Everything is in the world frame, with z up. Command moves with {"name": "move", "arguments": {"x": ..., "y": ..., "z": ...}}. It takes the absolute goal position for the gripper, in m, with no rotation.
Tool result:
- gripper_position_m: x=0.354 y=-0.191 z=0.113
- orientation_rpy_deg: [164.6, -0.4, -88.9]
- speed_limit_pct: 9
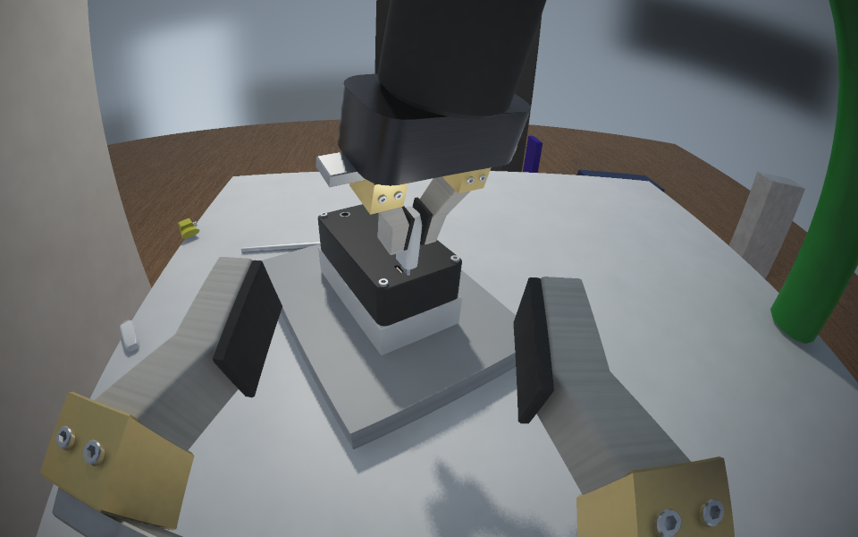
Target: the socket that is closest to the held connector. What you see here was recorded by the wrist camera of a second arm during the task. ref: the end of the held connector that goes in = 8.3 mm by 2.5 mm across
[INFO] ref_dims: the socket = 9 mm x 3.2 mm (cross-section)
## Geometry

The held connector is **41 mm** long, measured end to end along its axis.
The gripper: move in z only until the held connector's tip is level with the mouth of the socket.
{"name": "move", "arguments": {"x": 0.354, "y": -0.191, "z": 0.100}}
